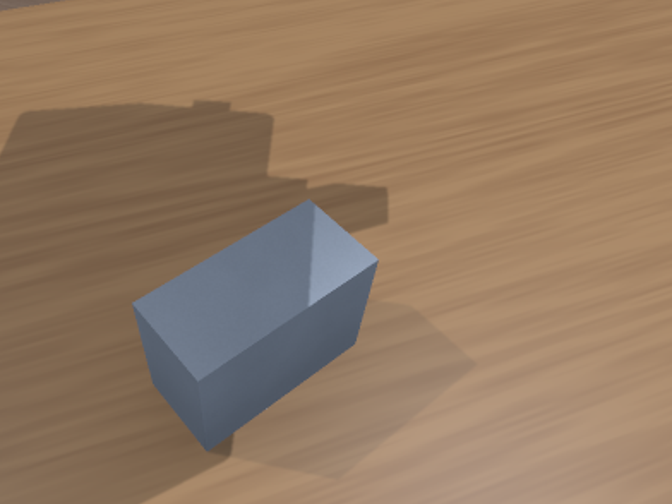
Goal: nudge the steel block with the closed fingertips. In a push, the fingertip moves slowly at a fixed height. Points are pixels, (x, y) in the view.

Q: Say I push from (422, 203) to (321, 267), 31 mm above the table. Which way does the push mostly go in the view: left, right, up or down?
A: left

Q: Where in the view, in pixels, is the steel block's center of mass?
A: (257, 326)

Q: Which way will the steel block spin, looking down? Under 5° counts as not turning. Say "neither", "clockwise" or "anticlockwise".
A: neither
